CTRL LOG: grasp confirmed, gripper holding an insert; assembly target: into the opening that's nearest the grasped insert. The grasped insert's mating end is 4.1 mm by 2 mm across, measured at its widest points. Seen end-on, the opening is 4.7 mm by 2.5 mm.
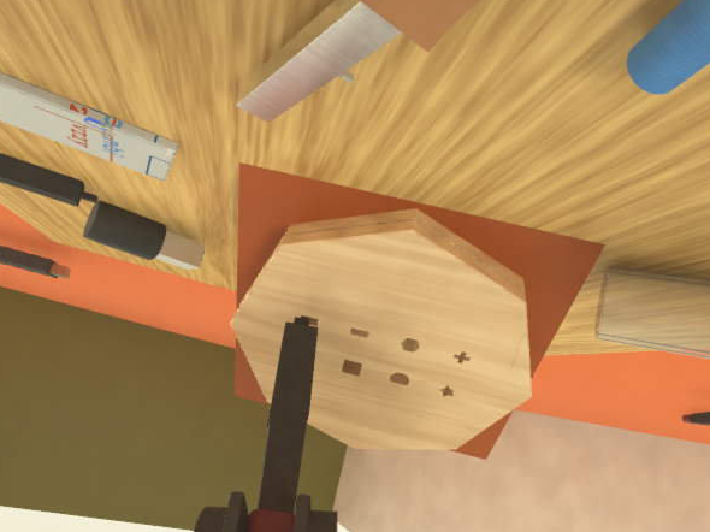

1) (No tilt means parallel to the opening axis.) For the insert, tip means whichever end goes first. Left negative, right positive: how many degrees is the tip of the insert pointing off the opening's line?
-9°
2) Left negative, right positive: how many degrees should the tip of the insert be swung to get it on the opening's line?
9°
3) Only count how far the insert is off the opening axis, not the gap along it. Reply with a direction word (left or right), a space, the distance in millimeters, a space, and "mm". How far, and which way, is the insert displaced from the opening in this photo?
left 2.0 mm
